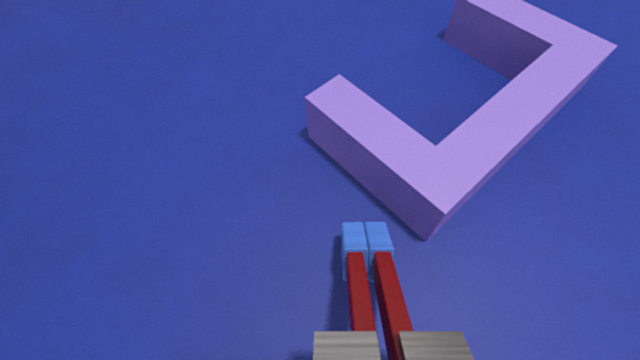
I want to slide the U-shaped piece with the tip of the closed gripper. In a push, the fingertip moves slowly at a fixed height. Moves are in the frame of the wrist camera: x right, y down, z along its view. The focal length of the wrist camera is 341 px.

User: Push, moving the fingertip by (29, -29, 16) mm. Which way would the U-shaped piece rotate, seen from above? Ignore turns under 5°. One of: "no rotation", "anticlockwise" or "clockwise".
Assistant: no rotation

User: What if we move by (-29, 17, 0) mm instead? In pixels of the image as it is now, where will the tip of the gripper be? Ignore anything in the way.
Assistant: (298, 275)
